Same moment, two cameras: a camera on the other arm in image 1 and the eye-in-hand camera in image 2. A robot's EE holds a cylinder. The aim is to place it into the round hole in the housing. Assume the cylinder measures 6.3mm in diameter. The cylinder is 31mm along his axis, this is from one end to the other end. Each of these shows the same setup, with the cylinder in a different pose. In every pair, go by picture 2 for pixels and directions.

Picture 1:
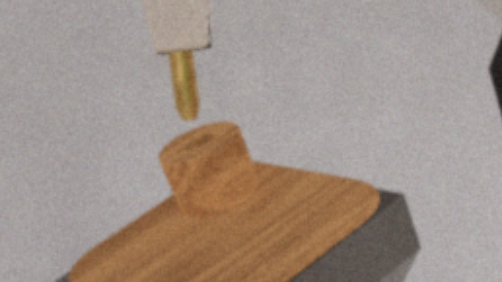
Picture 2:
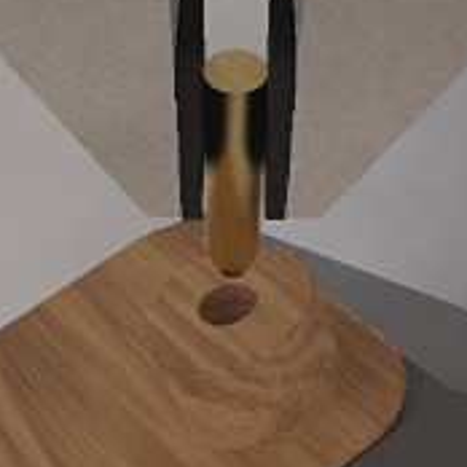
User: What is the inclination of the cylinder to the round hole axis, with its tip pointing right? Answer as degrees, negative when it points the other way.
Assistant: -13
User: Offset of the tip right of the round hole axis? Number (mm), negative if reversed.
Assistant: 2
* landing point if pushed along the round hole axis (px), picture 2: (245, 298)
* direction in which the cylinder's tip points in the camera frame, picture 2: [0.01, 0.63, 0.78]

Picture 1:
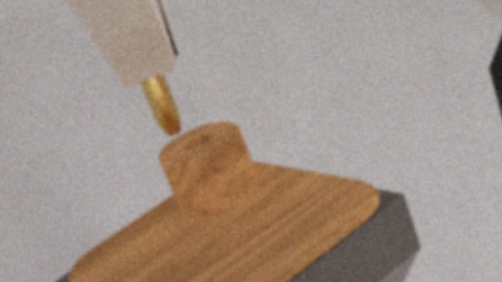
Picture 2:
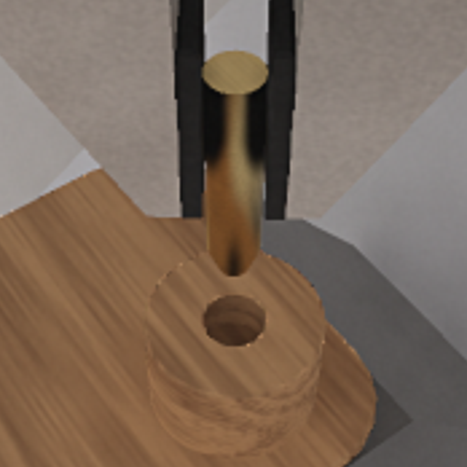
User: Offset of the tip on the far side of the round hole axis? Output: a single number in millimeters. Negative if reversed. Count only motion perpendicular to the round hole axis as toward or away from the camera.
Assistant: 5
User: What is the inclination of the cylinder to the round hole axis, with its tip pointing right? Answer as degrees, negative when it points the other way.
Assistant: 0
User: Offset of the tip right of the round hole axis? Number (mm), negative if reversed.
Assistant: 0
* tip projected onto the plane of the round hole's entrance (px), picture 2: (233, 286)
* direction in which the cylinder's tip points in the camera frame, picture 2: [0.01, 0.62, 0.78]

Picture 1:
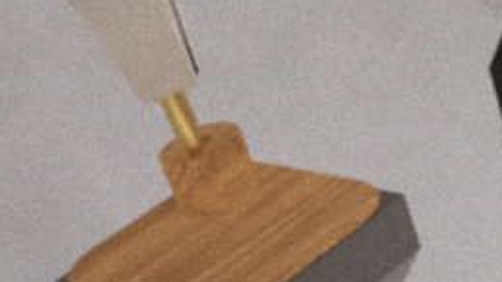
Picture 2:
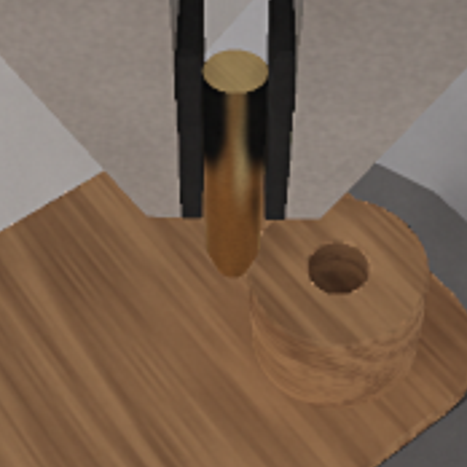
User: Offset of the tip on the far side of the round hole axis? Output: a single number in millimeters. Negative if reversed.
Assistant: 0
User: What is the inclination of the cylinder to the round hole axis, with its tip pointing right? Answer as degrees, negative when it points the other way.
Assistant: -4
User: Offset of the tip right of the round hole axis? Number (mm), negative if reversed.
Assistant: -13
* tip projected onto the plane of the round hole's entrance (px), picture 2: (233, 272)
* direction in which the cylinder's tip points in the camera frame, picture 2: [0.01, 0.63, 0.78]

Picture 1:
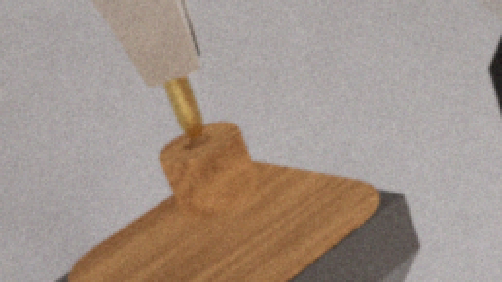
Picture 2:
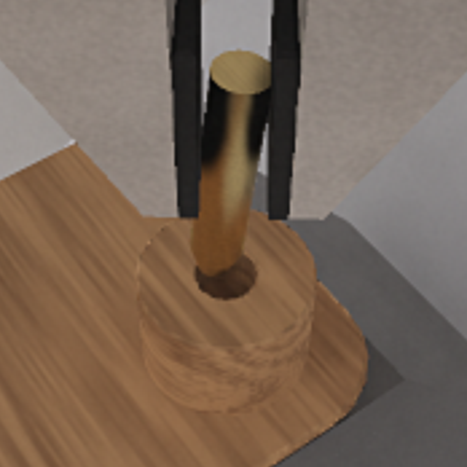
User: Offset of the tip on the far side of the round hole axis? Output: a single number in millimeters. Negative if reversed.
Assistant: 0
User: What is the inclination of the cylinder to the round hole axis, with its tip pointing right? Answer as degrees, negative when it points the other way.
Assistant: -5
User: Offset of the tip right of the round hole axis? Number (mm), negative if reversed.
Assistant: -1
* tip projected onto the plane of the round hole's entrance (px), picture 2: (213, 275)
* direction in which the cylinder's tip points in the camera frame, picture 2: [-0.09, 0.62, 0.78]

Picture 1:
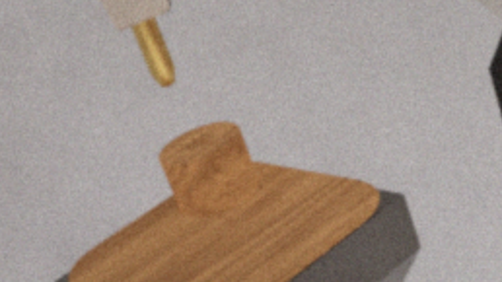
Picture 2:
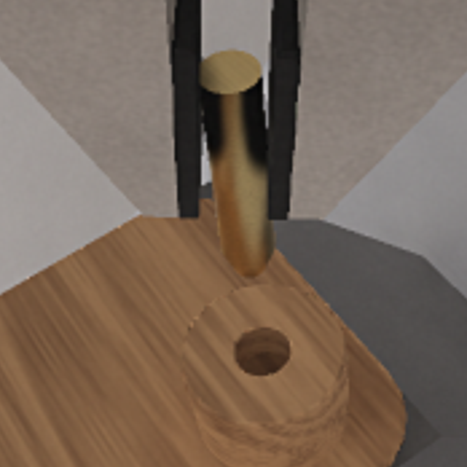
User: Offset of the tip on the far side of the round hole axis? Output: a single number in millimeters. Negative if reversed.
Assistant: 1
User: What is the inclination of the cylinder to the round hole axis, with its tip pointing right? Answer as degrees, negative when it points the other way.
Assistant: -2
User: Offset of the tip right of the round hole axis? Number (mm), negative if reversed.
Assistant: 0
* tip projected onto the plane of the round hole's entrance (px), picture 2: (263, 340)
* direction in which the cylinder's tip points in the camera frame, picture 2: [0.09, 0.62, 0.78]

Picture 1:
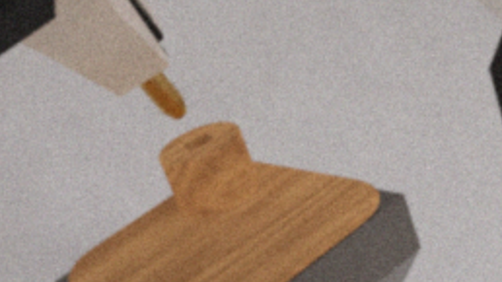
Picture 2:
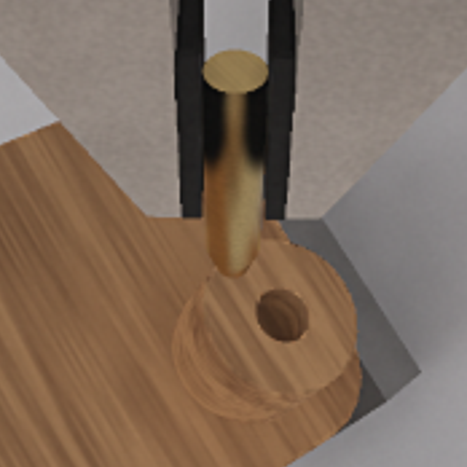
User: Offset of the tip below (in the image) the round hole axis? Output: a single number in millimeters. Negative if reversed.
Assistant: -1
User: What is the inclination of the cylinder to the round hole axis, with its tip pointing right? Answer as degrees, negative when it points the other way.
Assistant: 17
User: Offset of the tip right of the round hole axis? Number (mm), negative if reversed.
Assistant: -11
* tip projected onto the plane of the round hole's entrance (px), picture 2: (202, 301)
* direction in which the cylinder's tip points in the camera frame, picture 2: [0.01, 0.63, 0.78]
